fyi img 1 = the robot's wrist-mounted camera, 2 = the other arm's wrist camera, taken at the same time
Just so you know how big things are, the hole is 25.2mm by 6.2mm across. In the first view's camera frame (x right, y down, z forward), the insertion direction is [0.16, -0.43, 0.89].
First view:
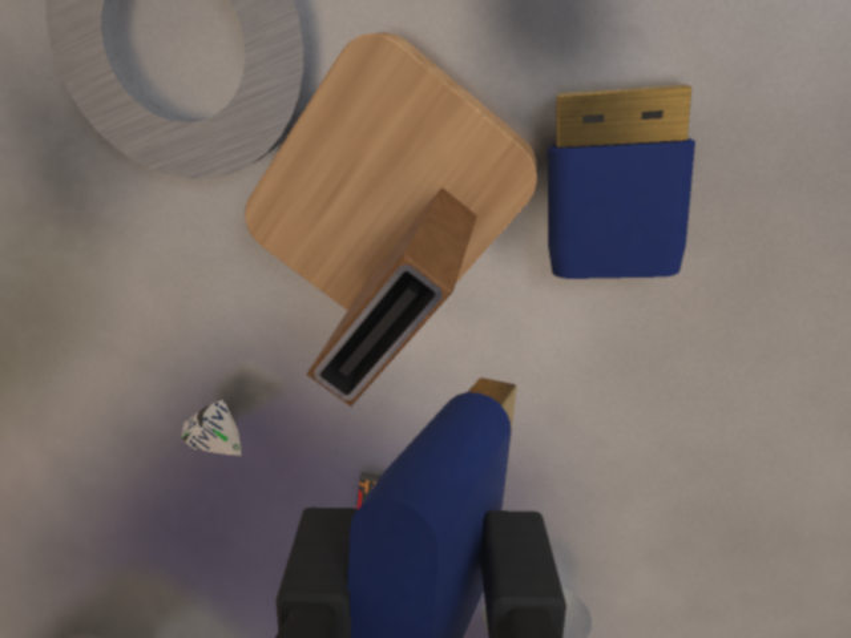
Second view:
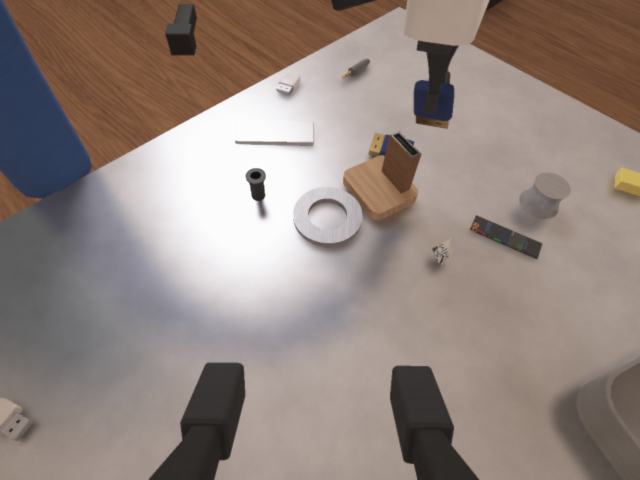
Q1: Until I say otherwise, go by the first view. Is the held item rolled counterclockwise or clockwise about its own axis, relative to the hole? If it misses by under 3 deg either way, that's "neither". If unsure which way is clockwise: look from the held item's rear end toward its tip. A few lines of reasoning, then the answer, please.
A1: Across its tip, its midline runs from (471, 451) to (508, 460)
Matched to the hole, that would run from (475, 442) to (503, 470)
So it's rolled about 36° counterclockwise
Answer: counterclockwise
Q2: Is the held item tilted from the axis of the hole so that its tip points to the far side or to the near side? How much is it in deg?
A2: 7 deg to the far side
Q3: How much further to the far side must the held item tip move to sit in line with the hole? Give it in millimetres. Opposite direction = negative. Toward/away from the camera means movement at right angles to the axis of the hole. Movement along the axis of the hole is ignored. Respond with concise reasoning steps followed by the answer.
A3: The first view: tip at (489, 456), hole at (375, 336)
The second view: tip at (432, 123), hole at (405, 144)
Let g be the gap along the axis, d the offset away from the first view's camera, and s the offset to the right in the first view
s ≈ 22.4 mm
In the first view it looks 8.3 mm out along the axis: 0.51 g + 0.84 d - 0.19 s = 8.3
In the second view it looks 19.5 mm out along the axis: 0.74 g - 0.21 d + 0.64 s = 19.5
Solving: g = 9.6 mm, d = 9.1 mm
Answer: -9.1
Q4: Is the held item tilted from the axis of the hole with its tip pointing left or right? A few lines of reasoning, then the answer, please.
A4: Tip at (489, 456)
30 mm back along its center line: (417, 574)
If it were straight, that would be at (470, 624)
The difference has a component of 65.8 px left
At about 9.16 px/mm, that's 65.8 / 9.16 = 7.2 mm
Its rear end leans asin(7.2 / 30) = 14° that way, so its tip points right
Answer: right
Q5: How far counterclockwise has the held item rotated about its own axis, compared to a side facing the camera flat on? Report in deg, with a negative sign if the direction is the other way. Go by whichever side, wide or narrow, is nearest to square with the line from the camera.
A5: 22
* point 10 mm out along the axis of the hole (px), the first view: (359, 367)
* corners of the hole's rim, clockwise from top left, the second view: (392, 135), (398, 132), (418, 153), (412, 155)
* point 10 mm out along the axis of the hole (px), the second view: (408, 134)
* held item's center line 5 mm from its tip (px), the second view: (432, 119)
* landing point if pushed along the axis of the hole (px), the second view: (429, 133)
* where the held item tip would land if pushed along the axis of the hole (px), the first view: (493, 420)
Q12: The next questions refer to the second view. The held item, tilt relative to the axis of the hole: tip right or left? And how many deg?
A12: 11 deg right
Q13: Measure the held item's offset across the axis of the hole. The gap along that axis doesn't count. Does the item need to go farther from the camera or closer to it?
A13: Closer to the camera, by 18.9 mm.
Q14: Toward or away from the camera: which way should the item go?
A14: Toward the camera
